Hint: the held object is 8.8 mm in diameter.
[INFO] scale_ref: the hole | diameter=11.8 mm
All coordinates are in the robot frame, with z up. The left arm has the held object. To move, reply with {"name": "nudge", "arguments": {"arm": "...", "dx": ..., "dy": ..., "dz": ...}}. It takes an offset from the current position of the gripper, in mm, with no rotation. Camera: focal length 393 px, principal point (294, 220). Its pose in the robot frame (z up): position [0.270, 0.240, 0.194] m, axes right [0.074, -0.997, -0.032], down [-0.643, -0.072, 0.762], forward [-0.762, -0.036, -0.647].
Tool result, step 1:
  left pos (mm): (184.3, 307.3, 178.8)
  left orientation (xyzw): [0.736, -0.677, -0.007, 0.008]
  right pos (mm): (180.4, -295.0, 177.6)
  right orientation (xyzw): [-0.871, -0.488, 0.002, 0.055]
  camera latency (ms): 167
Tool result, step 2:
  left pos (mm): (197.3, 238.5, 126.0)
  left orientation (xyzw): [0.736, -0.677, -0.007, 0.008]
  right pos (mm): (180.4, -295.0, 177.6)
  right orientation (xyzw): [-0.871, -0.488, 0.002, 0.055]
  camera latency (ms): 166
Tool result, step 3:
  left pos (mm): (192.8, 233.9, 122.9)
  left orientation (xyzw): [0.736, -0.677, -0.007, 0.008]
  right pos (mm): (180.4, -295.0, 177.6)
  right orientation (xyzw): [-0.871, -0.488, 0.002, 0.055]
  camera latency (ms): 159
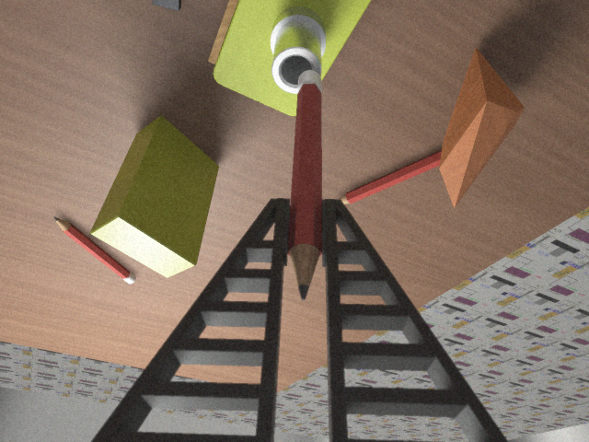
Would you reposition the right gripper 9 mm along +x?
{"name": "nudge", "arguments": {"arm": "right", "dx": 9.0, "dy": 0.0, "dz": 0.0}}

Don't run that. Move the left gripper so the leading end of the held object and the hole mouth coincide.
{"name": "nudge", "arguments": {"arm": "left", "dx": 2.5, "dy": 5.3, "dz": -0.2}}
